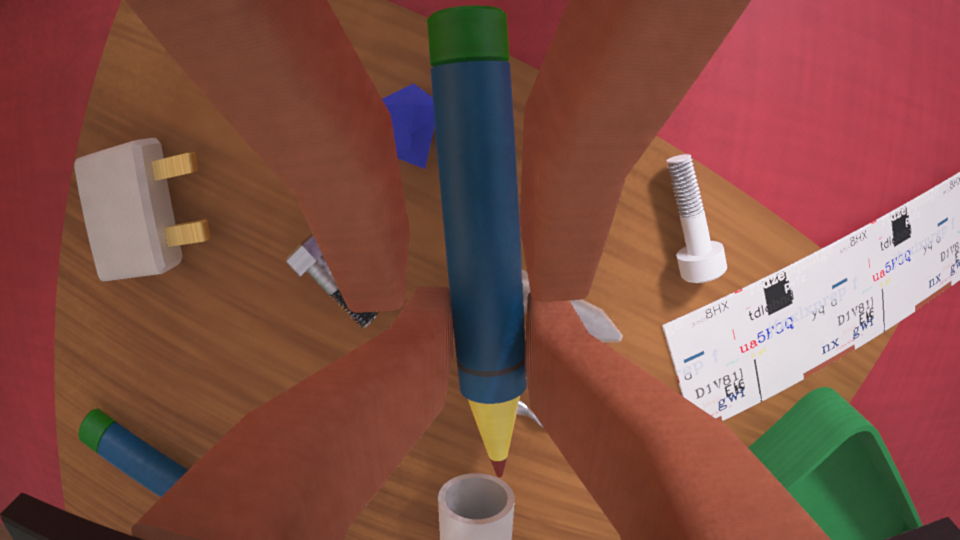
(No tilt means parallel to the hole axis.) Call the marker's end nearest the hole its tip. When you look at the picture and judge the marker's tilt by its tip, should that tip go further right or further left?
The tip should go further left.
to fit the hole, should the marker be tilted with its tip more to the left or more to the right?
left
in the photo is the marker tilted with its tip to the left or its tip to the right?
right
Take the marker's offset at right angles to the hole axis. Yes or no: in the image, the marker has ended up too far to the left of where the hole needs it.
No
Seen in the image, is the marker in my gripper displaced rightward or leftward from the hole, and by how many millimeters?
Rightward, 6.7 mm
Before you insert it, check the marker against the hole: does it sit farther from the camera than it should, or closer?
Farther
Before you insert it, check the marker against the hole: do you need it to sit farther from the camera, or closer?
Closer
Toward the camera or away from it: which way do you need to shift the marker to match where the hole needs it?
Toward
